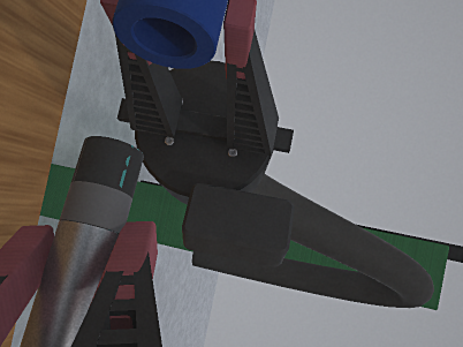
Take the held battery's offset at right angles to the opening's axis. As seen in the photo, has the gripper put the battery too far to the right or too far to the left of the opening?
It has put it too far to the left.
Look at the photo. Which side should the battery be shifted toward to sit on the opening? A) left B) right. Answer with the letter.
B
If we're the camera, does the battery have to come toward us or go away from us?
toward us
